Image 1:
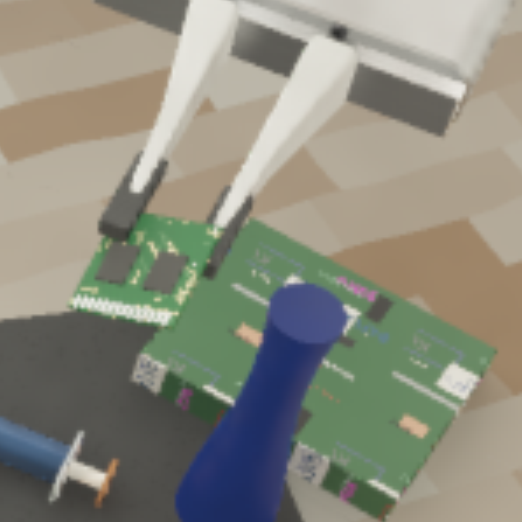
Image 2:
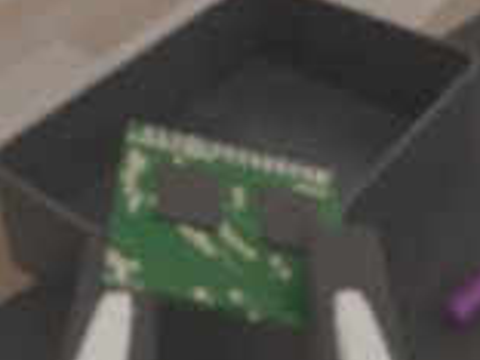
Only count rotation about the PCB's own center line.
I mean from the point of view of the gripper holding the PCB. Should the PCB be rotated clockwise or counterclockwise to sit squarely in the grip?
counterclockwise
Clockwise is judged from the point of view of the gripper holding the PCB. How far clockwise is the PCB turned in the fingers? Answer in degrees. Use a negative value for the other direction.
17
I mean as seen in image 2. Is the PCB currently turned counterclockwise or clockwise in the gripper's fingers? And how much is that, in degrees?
clockwise, 17°
